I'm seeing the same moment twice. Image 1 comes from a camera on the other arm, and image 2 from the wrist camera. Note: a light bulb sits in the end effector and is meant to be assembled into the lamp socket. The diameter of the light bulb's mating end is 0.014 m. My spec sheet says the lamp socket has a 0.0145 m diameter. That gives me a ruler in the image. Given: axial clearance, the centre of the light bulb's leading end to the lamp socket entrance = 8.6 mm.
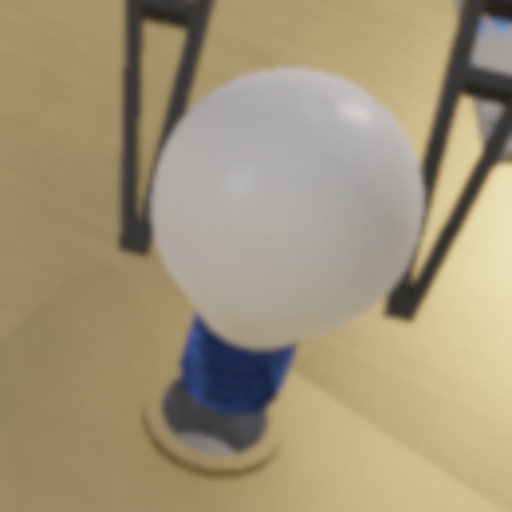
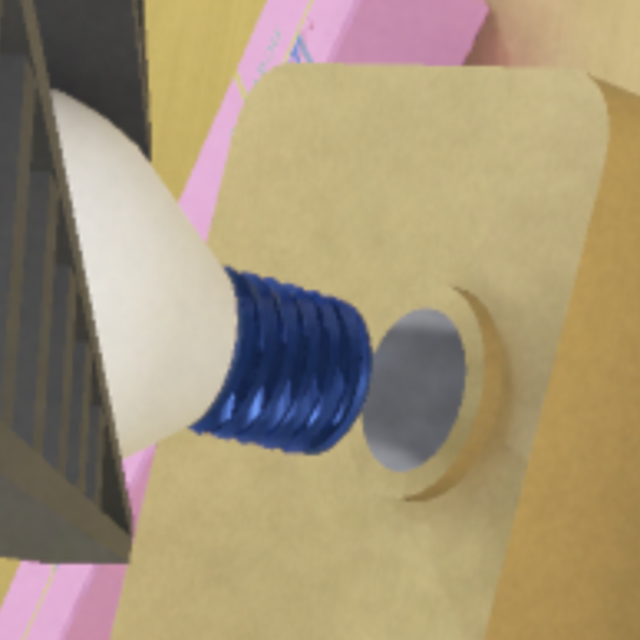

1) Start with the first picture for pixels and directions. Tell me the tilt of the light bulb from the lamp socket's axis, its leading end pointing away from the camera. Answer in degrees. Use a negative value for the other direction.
0

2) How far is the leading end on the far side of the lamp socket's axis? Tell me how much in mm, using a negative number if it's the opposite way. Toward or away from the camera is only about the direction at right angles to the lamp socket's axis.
-0.9

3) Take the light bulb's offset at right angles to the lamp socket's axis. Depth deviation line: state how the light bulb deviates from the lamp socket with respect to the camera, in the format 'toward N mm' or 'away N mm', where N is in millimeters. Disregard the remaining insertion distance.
toward 0.9 mm

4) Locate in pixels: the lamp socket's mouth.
(215, 412)

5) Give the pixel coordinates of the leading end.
(230, 377)

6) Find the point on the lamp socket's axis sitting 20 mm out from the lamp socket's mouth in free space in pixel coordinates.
(246, 314)

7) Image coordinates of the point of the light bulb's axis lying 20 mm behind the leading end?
(263, 274)

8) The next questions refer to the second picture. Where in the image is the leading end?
(326, 378)

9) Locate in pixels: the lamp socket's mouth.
(411, 389)

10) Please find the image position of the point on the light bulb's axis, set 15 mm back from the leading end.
(176, 341)

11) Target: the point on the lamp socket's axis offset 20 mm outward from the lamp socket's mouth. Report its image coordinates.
(220, 341)

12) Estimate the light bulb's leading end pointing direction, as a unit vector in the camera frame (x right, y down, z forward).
[0.77, 0.16, 0.62]

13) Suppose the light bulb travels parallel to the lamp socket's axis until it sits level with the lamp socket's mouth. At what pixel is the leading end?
(405, 397)

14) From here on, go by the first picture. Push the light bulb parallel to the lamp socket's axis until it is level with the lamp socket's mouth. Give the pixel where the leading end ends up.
(217, 418)

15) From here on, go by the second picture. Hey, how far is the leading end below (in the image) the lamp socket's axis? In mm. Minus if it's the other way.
0.8

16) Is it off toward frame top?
No
